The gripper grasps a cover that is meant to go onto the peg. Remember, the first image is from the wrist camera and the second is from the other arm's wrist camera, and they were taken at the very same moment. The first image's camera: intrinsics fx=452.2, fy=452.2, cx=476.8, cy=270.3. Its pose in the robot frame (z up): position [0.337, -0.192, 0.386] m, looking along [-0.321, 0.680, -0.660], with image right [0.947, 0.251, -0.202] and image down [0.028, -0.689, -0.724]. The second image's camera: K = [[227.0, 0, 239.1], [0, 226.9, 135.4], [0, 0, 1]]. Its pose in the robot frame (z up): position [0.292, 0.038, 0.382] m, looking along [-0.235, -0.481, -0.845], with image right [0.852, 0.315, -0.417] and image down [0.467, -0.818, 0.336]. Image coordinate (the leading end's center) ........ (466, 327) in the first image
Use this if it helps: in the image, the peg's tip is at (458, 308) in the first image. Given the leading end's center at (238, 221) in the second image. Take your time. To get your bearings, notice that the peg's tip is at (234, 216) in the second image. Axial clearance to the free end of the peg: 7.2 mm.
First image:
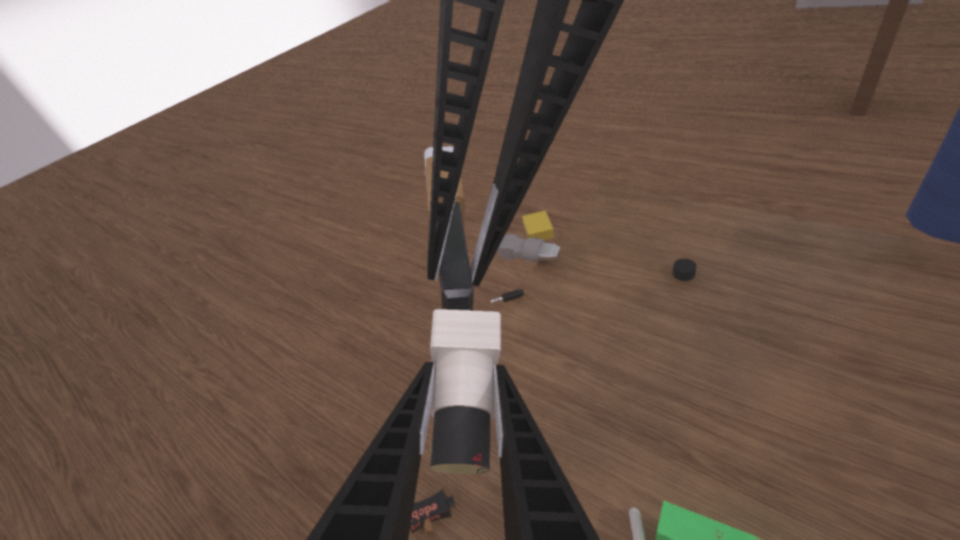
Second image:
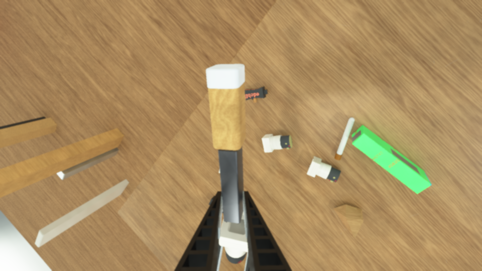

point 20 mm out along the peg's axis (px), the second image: (235, 236)
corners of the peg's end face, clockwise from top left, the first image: (445, 296), (471, 294), (470, 320), (446, 322)
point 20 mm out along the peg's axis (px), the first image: (463, 352)
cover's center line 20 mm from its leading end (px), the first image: (464, 380)
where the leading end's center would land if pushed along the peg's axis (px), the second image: (238, 214)

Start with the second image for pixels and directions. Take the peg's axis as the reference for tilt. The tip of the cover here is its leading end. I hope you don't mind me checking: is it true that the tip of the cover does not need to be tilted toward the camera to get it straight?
Yes

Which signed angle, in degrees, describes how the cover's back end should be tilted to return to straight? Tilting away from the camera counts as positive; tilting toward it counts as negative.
-17°

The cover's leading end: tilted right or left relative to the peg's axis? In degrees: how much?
right, 4°

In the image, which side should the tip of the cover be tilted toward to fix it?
Left
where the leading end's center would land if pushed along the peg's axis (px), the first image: (464, 312)
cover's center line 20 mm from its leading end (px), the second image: (237, 234)

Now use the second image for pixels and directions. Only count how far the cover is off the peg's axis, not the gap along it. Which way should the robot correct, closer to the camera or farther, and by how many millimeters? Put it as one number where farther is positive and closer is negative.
-1.6 mm

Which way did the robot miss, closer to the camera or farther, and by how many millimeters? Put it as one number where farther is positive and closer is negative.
+1.6 mm
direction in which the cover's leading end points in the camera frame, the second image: [0.05, -0.76, -0.65]

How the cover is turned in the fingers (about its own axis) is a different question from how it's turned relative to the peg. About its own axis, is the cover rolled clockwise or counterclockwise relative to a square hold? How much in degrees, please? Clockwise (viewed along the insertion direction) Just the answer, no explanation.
0°

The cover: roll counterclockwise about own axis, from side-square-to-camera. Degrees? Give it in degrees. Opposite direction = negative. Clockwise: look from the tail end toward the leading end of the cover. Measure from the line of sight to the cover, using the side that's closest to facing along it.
7

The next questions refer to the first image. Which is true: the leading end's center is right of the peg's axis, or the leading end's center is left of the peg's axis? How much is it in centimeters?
right, 0.21 cm

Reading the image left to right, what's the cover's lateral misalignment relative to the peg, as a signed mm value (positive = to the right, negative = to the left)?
+2.1 mm

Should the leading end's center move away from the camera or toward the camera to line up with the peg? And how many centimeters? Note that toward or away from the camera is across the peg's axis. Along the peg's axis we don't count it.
toward, 0.24 cm
